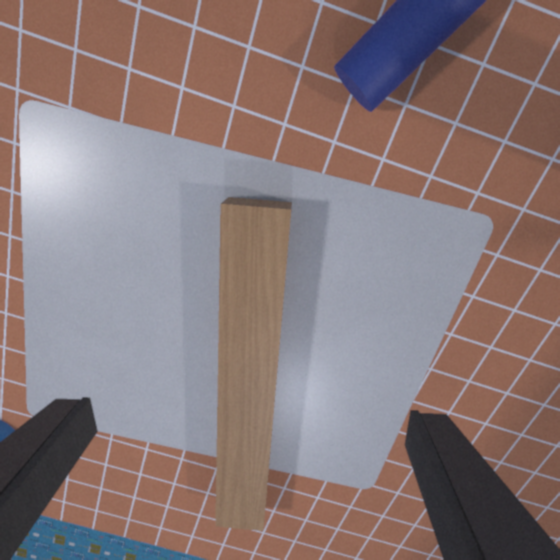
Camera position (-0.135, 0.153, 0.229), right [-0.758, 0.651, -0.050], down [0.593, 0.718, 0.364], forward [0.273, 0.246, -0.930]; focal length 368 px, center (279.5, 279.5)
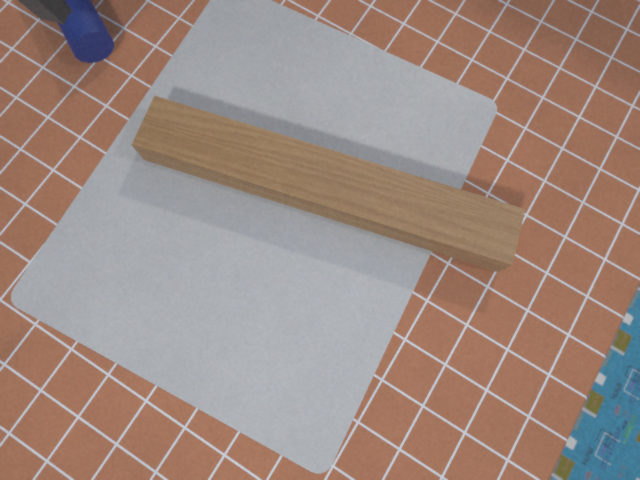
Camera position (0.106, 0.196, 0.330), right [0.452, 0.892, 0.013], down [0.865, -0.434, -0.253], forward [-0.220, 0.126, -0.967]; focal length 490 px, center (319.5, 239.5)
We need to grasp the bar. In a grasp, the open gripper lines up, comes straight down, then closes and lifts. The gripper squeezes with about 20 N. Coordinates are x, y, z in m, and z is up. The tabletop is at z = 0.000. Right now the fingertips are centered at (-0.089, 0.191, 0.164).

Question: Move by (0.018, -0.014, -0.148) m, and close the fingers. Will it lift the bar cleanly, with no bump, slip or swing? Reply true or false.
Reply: true

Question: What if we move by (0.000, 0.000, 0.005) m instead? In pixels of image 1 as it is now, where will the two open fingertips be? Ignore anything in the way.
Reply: (84, 429) and (412, 443)

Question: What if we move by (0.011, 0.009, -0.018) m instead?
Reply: (127, 409) and (373, 419)

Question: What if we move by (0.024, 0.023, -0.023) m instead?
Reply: (142, 446) and (362, 456)

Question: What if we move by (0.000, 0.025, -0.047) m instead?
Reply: (216, 365) and (410, 372)

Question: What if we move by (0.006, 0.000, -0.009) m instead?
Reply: (98, 401) and (375, 412)

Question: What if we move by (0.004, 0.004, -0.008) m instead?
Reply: (113, 407) and (392, 418)
